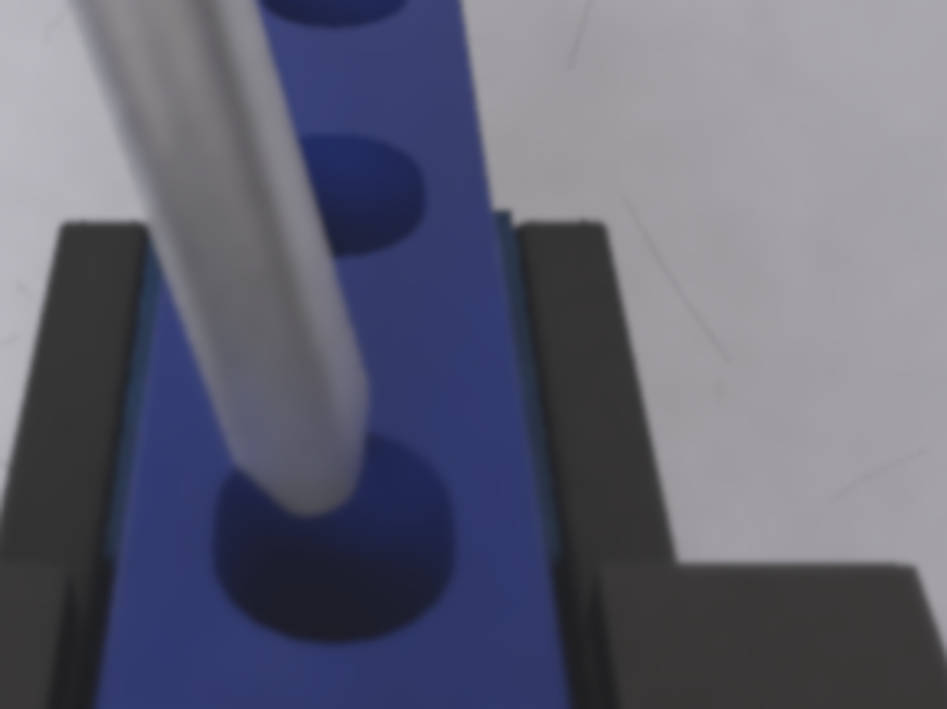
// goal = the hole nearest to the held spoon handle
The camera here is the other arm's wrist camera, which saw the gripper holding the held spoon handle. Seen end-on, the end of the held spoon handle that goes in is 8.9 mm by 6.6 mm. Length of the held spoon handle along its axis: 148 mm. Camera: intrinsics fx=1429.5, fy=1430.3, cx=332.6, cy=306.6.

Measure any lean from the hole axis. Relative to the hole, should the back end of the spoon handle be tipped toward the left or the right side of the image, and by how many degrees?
Toward the right side, 14 degrees
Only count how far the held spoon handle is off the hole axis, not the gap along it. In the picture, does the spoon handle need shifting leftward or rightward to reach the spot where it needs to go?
It needs shifting rightward.
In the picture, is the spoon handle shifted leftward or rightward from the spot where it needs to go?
It's shifted leftward.
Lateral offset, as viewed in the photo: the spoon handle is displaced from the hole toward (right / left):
Left
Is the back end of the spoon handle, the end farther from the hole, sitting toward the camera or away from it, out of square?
Away from it
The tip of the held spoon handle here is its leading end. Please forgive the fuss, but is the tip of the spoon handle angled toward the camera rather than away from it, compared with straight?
Yes
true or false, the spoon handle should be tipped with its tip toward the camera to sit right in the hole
false
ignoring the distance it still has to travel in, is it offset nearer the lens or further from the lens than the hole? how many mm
further from the lens, 2.0 mm
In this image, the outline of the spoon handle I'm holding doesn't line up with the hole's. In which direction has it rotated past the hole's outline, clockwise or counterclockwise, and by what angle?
Clockwise, 12°.
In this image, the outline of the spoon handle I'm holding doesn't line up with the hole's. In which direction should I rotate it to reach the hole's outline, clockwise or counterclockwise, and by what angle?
Counterclockwise, 12°.
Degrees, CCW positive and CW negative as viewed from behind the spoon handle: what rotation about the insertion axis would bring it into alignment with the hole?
12°
